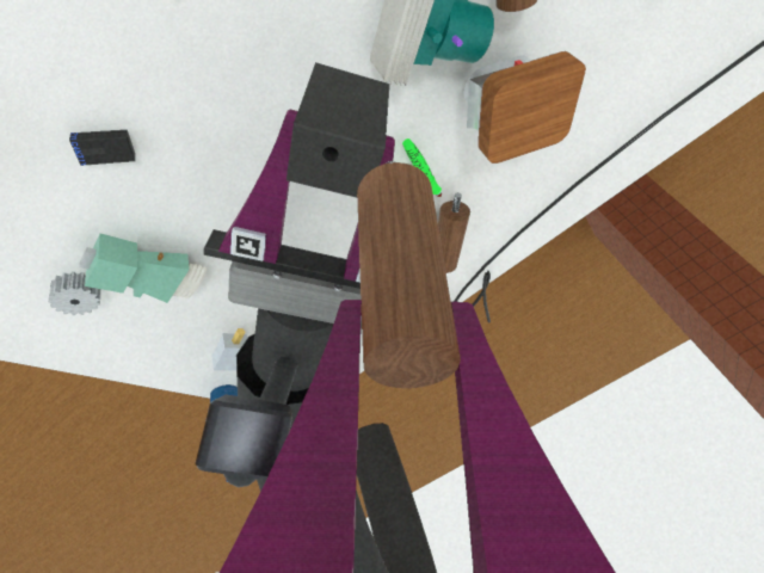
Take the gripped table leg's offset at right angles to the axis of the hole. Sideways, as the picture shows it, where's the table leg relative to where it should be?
Too far right
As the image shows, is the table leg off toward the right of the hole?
Yes
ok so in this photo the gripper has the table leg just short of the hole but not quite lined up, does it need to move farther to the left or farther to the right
farther to the left
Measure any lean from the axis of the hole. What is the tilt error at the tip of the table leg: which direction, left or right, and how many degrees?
Left, 5°
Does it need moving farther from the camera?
Yes.
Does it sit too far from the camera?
No.
